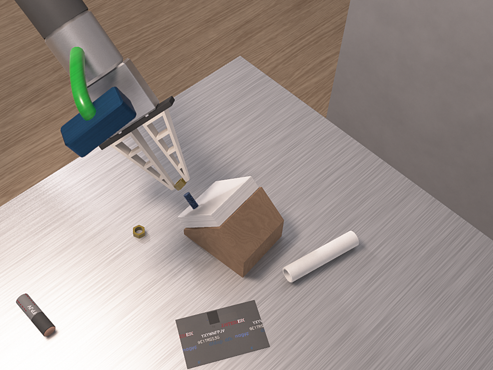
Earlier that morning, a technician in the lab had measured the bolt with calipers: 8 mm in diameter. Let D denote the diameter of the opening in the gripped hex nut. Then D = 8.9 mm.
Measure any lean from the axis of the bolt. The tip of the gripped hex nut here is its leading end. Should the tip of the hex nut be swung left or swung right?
It should be swung left.
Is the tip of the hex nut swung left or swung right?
It's swung right.
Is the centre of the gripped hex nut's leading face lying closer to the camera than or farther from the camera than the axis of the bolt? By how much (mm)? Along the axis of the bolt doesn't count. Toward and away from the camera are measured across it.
Hard to tell from this view: somewhere between 18.0 mm closer and 0.0 mm. A closer look or another angle would help.
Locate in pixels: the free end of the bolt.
(186, 193)
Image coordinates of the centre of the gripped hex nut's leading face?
(182, 186)
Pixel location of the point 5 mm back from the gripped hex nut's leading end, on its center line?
(179, 183)
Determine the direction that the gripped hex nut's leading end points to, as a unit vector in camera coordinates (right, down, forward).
[0.71, 0.67, 0.23]
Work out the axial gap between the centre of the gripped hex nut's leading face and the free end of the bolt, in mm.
10.0
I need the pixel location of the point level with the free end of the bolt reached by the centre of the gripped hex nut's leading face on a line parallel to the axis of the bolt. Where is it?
(188, 193)
